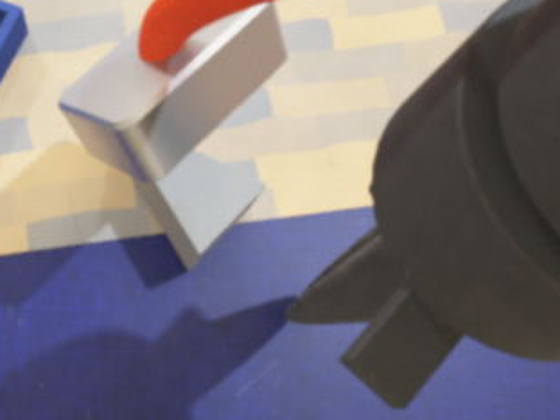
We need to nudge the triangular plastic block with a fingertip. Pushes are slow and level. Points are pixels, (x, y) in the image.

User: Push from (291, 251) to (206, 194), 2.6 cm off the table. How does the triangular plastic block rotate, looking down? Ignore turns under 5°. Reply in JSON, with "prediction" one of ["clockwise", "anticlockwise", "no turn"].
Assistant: {"prediction": "no turn"}
